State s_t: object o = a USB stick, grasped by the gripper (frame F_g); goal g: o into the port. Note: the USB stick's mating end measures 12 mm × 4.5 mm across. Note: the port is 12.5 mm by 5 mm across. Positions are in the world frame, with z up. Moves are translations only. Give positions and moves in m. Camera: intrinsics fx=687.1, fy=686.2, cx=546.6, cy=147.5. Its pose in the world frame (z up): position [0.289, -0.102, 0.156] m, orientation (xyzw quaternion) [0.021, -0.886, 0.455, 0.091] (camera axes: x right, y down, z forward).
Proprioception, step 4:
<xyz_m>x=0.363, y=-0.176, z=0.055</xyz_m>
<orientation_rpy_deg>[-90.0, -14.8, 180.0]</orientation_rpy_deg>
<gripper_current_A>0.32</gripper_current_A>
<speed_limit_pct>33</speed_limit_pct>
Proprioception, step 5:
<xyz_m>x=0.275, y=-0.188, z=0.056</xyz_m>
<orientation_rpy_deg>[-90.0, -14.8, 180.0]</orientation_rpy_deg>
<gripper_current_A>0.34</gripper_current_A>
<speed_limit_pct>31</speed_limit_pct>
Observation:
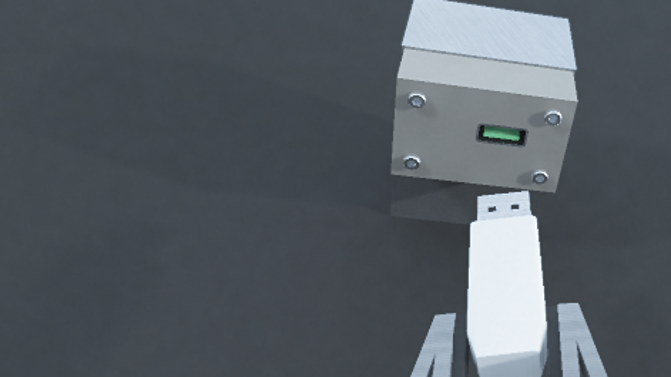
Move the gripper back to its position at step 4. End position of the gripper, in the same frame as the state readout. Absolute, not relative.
x=0.363, y=-0.176, z=0.055
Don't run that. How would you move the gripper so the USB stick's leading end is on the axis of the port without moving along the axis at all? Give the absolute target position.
x=0.276, y=-0.188, z=0.055
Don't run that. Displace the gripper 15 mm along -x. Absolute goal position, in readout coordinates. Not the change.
x=0.260, y=-0.188, z=0.056
